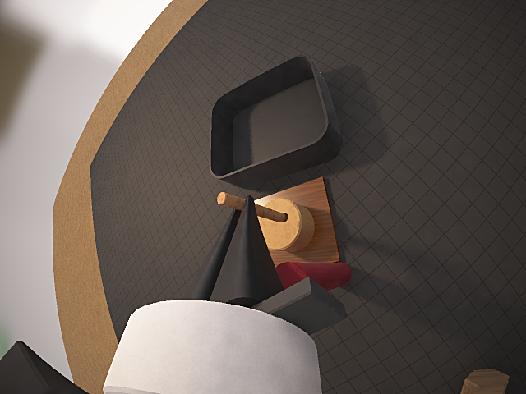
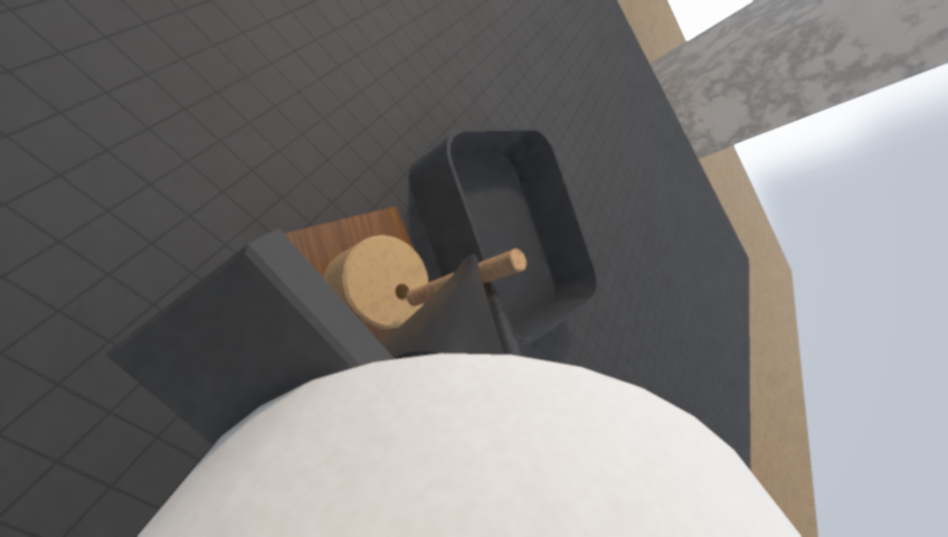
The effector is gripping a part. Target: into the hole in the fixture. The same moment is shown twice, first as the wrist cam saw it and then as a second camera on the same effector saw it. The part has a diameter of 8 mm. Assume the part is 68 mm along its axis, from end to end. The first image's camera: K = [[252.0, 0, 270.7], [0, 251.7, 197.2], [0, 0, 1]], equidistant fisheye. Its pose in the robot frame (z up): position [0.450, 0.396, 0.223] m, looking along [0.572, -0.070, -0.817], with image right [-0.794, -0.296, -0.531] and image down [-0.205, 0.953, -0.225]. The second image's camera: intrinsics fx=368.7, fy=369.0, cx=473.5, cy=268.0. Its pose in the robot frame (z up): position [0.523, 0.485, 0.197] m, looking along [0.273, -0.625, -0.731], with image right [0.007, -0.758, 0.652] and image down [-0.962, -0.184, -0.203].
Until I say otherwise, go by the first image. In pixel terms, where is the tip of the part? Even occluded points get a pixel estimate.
[281, 217]
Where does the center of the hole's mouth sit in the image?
[283, 217]
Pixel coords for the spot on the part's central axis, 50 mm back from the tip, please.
[240, 204]
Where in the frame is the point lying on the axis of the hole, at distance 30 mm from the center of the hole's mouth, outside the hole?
[264, 211]
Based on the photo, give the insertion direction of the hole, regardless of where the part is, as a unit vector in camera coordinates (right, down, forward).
[0.53, 0.23, 0.82]
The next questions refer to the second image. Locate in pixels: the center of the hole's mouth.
[402, 291]
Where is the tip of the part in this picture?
[413, 298]
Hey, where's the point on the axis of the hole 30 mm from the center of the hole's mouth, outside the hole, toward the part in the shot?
[436, 281]
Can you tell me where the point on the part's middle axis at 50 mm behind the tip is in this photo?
[484, 272]
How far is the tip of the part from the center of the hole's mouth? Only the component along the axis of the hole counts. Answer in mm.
12.7 mm
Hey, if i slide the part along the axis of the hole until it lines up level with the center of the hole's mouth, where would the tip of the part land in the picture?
[399, 301]
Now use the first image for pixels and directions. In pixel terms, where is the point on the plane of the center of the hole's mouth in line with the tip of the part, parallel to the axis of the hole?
[288, 220]
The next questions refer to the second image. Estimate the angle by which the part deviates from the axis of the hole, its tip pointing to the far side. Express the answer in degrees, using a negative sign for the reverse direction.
-1
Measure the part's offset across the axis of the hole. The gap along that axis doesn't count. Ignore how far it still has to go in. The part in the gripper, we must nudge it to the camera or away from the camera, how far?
Away from the camera, 3.1 mm.
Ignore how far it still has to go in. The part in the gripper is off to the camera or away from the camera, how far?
To the camera, 3.1 mm.
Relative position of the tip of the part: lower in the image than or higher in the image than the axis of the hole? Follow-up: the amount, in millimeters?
Lower, 4.5 mm
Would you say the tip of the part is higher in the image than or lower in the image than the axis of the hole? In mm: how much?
Lower, 4.5 mm
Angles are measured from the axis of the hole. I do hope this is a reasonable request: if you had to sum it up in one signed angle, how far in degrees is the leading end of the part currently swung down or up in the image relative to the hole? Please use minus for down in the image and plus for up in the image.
-3°
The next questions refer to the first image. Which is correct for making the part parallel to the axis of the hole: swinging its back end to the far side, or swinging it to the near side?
Near side
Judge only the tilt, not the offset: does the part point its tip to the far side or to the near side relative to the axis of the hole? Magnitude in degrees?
Near side, 3°
